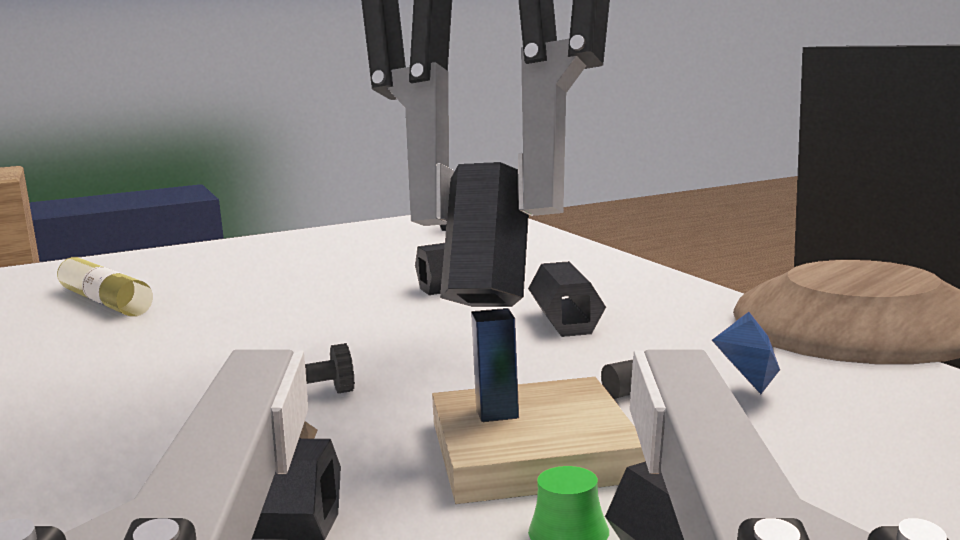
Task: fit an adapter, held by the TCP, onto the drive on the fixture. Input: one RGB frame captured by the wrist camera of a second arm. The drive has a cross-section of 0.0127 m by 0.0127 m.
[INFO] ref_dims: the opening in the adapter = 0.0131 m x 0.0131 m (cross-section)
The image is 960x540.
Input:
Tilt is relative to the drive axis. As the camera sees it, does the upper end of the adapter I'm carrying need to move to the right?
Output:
No
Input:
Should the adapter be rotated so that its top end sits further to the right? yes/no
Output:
no
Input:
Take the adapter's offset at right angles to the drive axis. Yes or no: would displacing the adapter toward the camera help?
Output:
No
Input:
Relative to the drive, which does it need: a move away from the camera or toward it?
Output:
away
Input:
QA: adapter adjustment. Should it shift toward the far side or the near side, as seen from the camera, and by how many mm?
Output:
Far side, 2.2 mm
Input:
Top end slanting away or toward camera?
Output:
away
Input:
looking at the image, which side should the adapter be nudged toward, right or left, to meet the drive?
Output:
right
